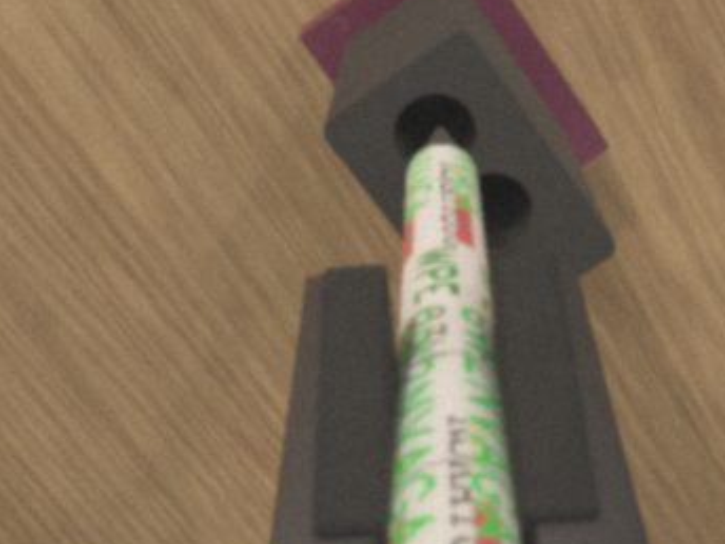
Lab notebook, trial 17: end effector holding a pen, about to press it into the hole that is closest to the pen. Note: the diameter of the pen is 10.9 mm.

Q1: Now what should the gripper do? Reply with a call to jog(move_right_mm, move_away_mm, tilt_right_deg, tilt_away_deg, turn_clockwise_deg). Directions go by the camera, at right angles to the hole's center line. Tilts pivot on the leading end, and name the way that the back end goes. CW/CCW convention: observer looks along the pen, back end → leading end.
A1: jog(-1.0, 1.9, 1, -2, 0)
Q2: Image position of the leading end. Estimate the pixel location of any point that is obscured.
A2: (440, 128)
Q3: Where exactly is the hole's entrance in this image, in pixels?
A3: (435, 134)
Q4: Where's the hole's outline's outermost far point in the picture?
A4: (438, 174)
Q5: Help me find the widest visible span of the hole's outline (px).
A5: 84 px
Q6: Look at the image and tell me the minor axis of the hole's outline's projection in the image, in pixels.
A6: 80 px
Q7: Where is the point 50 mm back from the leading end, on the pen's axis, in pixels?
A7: (444, 248)
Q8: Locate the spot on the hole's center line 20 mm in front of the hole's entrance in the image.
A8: (438, 170)
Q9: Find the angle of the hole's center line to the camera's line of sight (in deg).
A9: 16.9 degrees
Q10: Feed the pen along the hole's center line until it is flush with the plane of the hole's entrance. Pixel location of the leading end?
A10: (440, 124)
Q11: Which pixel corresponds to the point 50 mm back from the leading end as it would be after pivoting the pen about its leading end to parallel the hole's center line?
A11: (449, 235)
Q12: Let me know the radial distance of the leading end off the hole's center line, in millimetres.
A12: 2 mm
